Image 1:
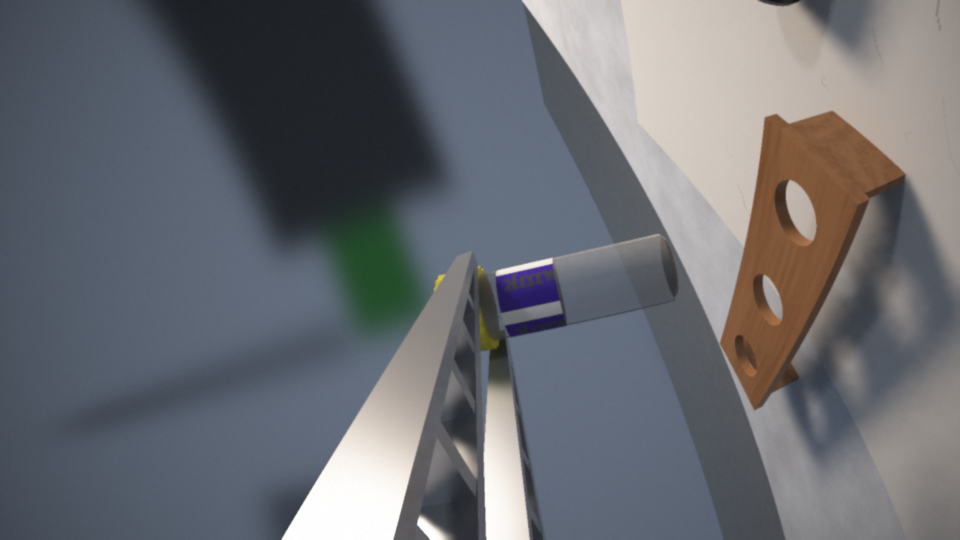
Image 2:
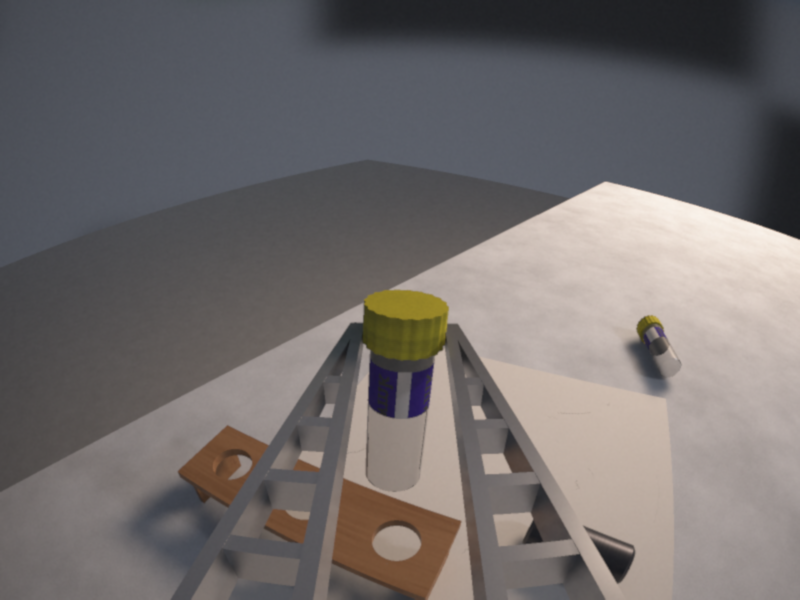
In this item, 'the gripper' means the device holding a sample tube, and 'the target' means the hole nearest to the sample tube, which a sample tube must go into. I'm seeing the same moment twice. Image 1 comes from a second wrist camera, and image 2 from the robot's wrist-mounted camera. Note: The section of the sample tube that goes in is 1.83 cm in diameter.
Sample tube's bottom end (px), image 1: (669,267)
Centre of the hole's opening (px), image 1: (794,213)
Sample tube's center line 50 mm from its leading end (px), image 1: (487,307)
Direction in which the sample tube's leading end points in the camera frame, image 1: [0.95, -0.22, -0.21]
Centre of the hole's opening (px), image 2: (396,539)
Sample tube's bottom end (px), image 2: (392,474)
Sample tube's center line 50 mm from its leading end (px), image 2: (403,340)
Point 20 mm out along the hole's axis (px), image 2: (396,513)
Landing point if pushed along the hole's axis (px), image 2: (393,539)
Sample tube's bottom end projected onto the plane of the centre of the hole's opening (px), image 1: (794,217)
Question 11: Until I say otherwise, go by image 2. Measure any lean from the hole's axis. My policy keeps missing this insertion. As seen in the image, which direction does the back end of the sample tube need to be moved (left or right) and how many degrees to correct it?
Left, 4 degrees
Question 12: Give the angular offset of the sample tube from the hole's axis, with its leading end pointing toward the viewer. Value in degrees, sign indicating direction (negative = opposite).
8
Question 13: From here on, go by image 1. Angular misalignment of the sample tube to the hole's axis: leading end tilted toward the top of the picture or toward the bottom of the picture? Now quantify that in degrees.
Down, 7°
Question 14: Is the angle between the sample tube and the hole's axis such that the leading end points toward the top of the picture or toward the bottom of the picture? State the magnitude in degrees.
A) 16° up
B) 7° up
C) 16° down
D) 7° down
D
